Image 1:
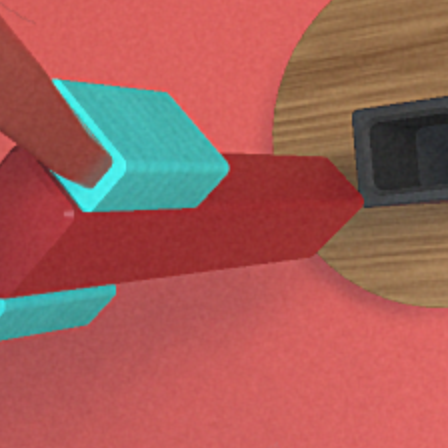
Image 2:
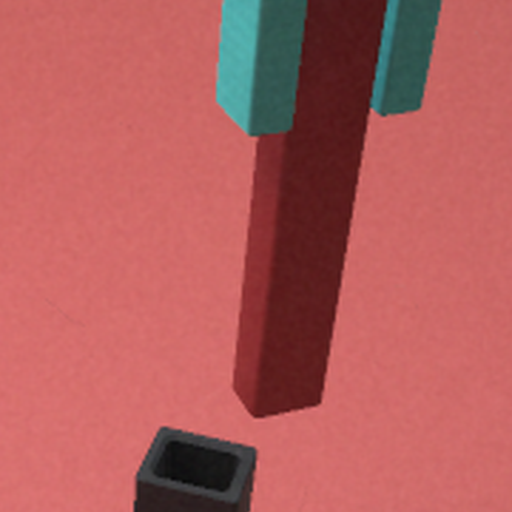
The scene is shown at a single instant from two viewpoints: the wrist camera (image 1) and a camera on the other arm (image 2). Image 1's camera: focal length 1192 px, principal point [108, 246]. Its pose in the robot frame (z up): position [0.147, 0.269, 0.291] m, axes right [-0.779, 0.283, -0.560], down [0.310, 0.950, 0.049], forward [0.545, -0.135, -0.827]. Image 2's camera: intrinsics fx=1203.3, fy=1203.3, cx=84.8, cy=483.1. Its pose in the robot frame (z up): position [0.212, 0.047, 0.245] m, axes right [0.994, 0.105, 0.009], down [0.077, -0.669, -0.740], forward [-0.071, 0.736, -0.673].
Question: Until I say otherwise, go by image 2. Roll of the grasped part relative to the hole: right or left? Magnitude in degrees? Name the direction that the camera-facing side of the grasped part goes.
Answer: right, 38°
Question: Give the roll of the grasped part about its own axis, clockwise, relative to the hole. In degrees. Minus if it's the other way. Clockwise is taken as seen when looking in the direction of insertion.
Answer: -38
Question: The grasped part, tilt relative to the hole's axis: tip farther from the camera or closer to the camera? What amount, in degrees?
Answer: 0°
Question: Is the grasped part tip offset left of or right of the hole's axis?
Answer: right
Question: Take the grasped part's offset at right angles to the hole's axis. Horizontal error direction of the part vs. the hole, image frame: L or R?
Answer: R
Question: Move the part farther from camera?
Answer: No
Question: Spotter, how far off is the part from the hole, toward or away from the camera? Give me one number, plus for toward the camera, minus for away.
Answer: -6.2 mm
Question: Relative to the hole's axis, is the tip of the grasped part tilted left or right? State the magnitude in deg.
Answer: right, 1°
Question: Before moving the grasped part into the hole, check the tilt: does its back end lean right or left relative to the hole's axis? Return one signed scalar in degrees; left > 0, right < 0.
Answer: +1
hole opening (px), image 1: [411, 152]
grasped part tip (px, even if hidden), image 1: [316, 207]
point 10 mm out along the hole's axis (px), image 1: [391, 151]
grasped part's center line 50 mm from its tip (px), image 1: [177, 214]
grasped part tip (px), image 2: [276, 397]
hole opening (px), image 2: [197, 462]
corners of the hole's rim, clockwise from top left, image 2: [169, 435], [242, 452], [227, 490], [151, 472]
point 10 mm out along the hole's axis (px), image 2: [201, 425]
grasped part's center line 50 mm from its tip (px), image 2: [305, 174]
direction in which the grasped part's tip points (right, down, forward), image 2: [0.00, 0.74, 0.67]
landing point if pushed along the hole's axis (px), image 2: [268, 451]
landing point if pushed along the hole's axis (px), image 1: [348, 205]
